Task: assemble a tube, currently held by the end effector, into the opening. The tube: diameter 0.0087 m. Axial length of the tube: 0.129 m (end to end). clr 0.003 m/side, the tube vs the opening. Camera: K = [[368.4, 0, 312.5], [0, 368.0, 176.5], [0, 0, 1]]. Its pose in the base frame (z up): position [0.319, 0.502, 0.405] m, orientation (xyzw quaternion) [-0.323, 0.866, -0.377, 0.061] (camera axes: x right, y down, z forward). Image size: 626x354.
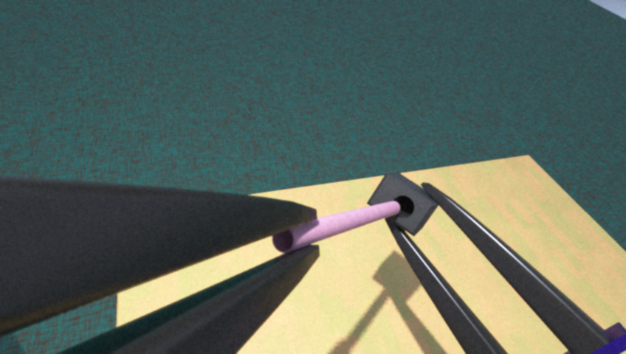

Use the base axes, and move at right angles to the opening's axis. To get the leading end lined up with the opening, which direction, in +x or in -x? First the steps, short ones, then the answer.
Move right ≈ 4.8 mm, along [-0.86, -0.29, 0.42]
Move down in the image ≈ -0.4 mm, along [-0.51, 0.50, -0.70]
x: 4.8 × -0.86 + -0.4 × -0.51 = -3.9 mm
Answer: -x

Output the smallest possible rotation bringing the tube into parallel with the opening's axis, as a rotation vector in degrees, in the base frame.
[1, -2, 3]

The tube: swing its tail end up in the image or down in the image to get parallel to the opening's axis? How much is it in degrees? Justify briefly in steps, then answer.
Leading end at (393, 207)
50 mm back along its center line: (366, 215)
If it were straight, that would be at (371, 216)
The difference has a component of 1.0 px up in the image
At about 1.95 px/mm, that's 1.0 / 1.95 = 0.5 mm
Its tail end leans asin(0.5 / 50) = 1° that way, so its leading end points down in the image
Answer: 1° down

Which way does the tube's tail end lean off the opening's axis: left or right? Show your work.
Leading end at (393, 207)
50 mm back along its center line: (366, 215)
If it were straight, that would be at (371, 216)
The difference has a component of 5.5 px left
At about 1.91 px/mm, that's 5.5 / 1.91 = 2.9 mm
Its tail end leans asin(2.9 / 50) = 3° that way, so its leading end points right
Answer: left

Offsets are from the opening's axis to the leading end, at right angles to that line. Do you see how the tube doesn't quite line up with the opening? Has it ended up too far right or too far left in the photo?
It's ended up too far left.

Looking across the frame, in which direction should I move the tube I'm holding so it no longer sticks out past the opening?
To the right.

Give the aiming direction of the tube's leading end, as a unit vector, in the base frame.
[-0.05, -0.83, -0.56]
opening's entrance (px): (402, 206)
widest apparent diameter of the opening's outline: 23 px
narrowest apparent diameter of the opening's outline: 22 px
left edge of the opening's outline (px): (391, 206)
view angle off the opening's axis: 12°
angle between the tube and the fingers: 5°
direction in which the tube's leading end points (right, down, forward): [0.47, 0.00, 0.88]
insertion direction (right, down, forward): [0.42, -0.02, 0.91]
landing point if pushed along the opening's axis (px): (395, 207)
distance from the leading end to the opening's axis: 4.8 mm
